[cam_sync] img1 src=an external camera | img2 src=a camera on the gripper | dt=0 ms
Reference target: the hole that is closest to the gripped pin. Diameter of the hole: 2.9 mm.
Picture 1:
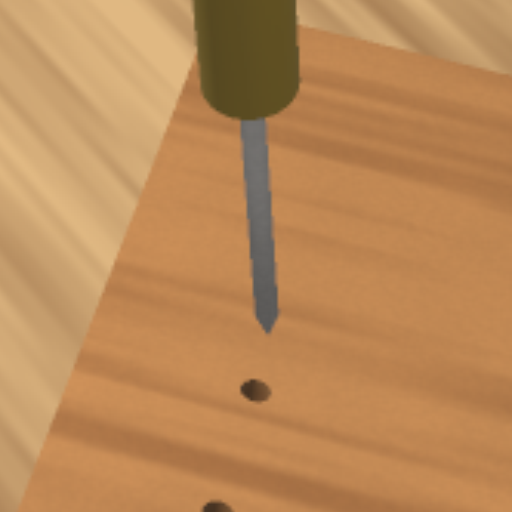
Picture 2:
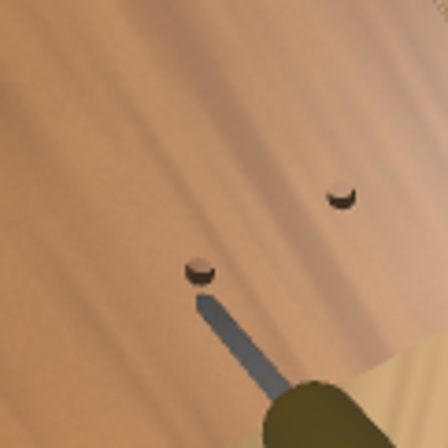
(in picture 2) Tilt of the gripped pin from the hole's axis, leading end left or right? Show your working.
Leading end at [198, 295]
30 mm back along its center line: [285, 398]
If it were straight, that would be at [185, 405]
The difference has a component of 99.4 px right
At about 12.33 px/mm, that's 99.4 / 12.33 = 8.1 mm
Its back end leans asin(8.1 / 30) = 16° that way, so its leading end points left
So: left
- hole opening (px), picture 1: [255, 390]
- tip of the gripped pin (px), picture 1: [268, 332]
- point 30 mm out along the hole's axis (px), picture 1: [303, 155]
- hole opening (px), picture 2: [199, 272]
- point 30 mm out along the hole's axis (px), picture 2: [187, 374]
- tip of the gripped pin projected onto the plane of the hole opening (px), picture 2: [201, 270]
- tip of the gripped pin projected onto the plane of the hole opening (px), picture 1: [256, 392]
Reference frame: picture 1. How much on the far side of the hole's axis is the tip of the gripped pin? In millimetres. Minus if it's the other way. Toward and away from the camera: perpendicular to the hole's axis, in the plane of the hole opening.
-0.3
